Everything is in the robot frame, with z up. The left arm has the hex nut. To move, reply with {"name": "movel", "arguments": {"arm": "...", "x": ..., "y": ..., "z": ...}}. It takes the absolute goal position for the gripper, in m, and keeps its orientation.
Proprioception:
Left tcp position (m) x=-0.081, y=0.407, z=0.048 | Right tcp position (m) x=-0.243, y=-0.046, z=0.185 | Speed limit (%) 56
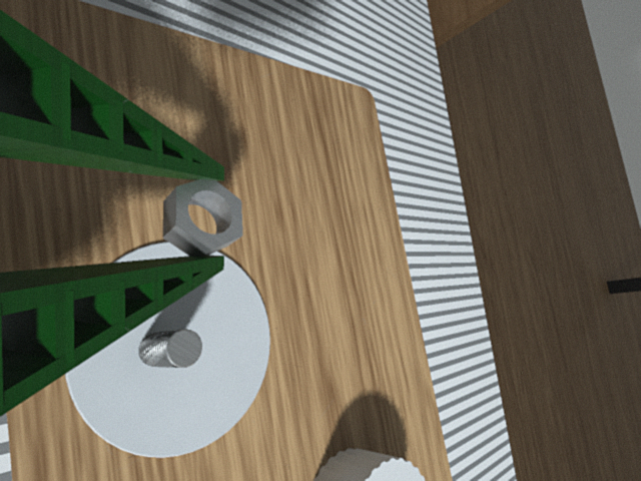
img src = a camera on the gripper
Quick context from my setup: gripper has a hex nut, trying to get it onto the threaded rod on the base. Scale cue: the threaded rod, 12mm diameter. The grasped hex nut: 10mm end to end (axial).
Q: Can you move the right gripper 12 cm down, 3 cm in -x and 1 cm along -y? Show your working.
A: Now at x=-0.243, y=-0.046, z=0.185
Move by x=-0.030, y=-0.010, z=-0.120
x: -0.243 - 0.030 = -0.273
y: -0.046 - 0.010 = -0.056
z: 0.185 - 0.120 = 0.065
Answer: {"name": "movel", "arguments": {"arm": "right", "x": -0.273, "y": -0.056, "z": 0.065}}
